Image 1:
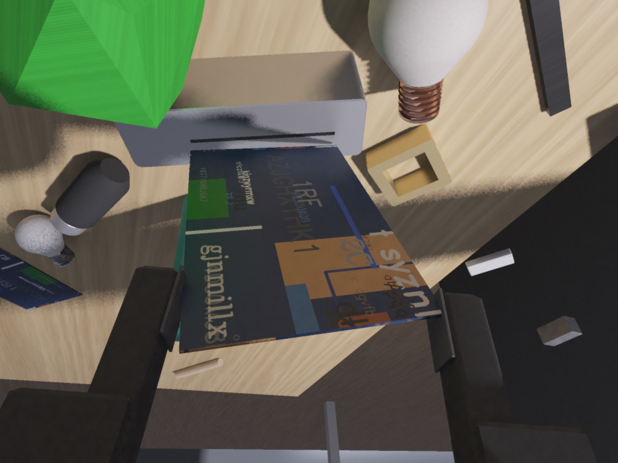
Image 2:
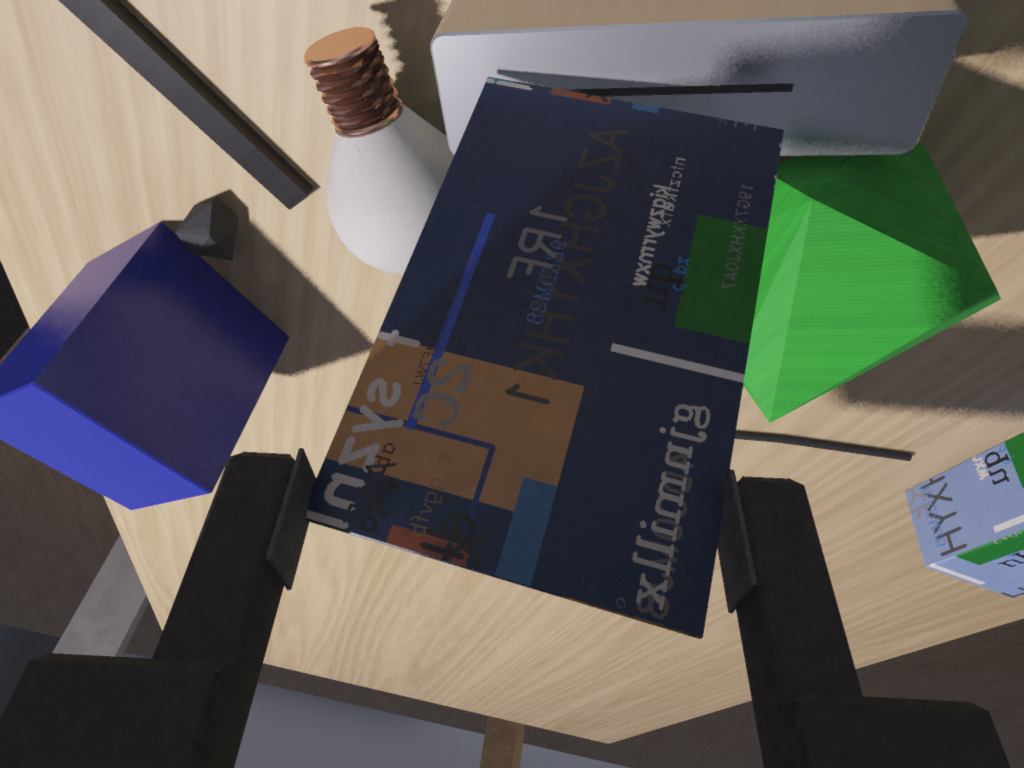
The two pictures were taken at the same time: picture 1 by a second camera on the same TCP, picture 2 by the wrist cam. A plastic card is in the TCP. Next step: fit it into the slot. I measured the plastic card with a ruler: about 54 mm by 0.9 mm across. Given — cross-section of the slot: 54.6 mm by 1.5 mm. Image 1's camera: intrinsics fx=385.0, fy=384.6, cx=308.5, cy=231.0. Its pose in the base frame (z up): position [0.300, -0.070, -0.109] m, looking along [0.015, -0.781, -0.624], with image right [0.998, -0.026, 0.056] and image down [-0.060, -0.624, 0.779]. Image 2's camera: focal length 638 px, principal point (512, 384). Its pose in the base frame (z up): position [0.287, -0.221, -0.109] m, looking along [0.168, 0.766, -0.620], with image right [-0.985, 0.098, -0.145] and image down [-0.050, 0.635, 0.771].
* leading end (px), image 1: (266, 148)
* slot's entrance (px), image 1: (262, 137)
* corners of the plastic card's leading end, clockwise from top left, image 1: (194, 149), (332, 144), (332, 147), (194, 152)
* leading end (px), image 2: (630, 103)
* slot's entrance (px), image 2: (638, 91)
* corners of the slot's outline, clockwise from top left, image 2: (498, 91), (789, 83), (787, 91), (499, 99)
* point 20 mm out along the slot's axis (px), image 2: (635, 149)
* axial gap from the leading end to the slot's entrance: 5.8 mm
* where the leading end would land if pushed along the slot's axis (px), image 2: (631, 88)
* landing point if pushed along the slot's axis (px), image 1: (266, 138)
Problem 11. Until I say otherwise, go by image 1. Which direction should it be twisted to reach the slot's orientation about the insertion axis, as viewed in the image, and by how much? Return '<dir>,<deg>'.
counterclockwise,7
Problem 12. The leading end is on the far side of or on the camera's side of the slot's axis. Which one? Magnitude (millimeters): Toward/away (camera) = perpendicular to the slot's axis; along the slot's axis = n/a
far side, 0.5 mm
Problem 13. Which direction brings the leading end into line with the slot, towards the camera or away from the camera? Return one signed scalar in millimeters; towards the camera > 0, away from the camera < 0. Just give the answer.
+0.5
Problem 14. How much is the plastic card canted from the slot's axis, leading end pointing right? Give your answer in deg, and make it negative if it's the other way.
-8
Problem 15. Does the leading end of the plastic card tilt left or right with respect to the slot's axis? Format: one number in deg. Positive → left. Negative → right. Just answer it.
+8
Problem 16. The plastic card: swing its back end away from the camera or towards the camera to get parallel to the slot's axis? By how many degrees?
away, 15 degrees
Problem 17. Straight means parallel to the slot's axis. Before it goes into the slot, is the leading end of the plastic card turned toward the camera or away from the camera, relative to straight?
away
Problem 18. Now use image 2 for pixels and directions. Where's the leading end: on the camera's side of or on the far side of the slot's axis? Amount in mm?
camera's side, 0.7 mm
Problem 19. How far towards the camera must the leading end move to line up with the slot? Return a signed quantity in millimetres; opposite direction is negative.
-0.7
